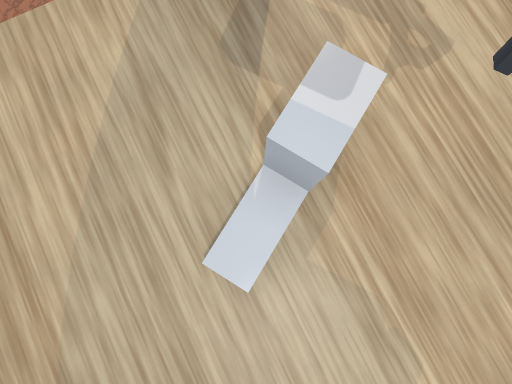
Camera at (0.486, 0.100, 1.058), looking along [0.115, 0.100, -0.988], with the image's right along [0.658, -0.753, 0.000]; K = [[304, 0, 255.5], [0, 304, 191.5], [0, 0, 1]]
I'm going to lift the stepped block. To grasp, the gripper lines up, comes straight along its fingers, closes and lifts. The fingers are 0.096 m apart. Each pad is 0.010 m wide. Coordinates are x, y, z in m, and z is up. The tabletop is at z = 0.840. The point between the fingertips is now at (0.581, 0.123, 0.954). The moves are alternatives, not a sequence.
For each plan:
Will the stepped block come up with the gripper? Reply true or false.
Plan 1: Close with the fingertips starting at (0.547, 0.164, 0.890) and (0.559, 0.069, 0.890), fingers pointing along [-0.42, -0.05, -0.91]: true
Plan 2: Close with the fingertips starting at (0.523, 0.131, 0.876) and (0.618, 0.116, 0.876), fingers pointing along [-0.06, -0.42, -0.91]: true
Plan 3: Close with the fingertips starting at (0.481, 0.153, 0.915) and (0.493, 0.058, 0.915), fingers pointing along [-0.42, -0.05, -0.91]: false
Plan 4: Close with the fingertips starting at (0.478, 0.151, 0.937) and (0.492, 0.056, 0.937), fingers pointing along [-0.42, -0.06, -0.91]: false
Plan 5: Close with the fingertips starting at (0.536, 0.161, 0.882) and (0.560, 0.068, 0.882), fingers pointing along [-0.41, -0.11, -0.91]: true
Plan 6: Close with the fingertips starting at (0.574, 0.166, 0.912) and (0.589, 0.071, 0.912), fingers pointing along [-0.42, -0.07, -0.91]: true
